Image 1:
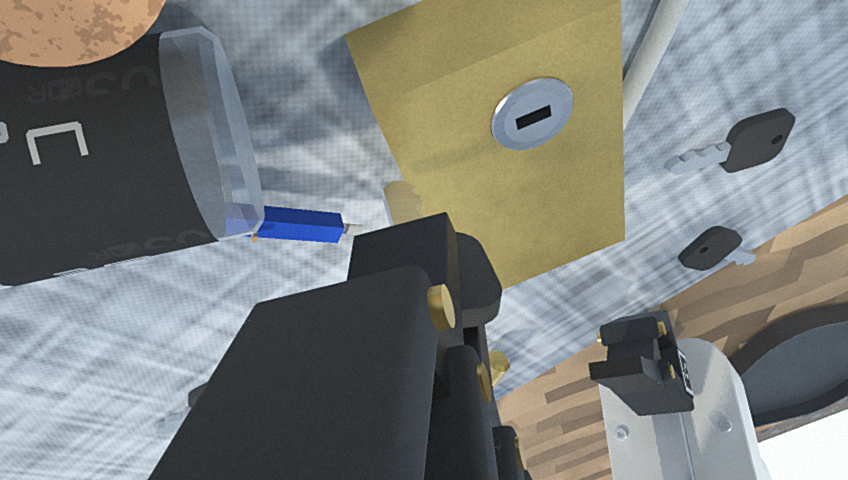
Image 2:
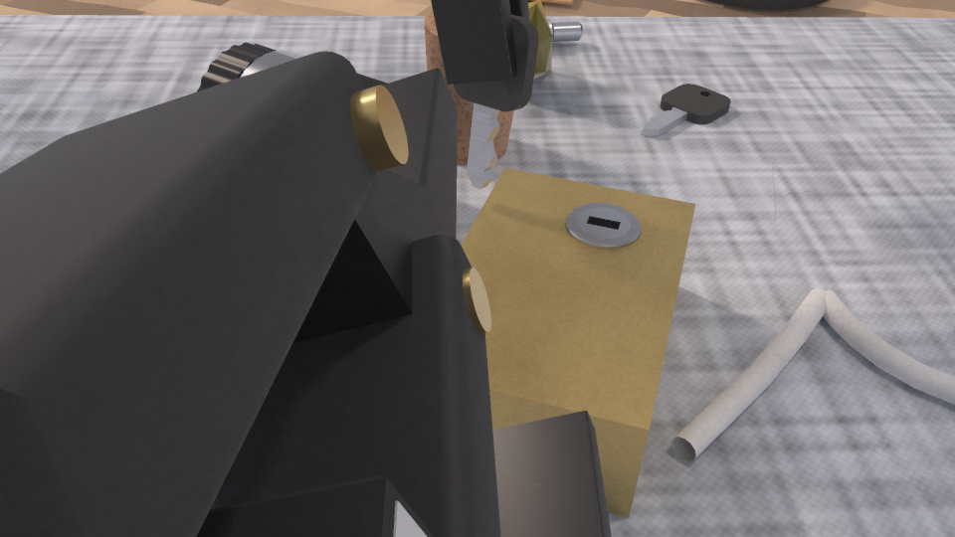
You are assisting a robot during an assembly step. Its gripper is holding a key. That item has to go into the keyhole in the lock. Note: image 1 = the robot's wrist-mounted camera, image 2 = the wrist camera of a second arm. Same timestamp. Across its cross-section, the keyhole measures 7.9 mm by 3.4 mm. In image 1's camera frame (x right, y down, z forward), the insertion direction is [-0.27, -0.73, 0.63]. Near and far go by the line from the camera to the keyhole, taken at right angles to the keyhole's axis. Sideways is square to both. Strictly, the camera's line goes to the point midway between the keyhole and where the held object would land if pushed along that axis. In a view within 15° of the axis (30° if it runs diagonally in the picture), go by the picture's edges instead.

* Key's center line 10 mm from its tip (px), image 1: (406, 210)
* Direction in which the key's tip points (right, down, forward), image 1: [-0.20, -0.56, 0.80]
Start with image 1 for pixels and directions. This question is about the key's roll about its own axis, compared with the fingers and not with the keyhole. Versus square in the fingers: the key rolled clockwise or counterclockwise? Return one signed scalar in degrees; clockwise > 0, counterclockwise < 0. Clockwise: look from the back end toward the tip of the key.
23
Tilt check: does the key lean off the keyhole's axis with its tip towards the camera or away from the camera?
Away
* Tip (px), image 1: (397, 186)
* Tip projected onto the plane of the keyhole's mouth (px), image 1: (393, 175)
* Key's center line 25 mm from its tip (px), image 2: (490, 87)
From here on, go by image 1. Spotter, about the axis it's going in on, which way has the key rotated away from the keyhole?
Clockwise
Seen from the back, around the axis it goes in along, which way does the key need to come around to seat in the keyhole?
Counterclockwise
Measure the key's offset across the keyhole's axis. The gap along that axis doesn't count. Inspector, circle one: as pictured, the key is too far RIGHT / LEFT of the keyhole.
Left
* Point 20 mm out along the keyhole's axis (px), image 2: (613, 151)
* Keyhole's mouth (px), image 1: (533, 117)
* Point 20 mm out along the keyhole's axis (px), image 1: (574, 180)
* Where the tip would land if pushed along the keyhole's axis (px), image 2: (479, 197)
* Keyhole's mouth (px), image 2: (603, 222)
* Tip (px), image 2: (479, 186)
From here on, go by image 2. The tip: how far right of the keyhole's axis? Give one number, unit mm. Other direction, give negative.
-31.3
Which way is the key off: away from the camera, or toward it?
away
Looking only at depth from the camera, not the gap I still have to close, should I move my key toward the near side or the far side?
Toward the near side.
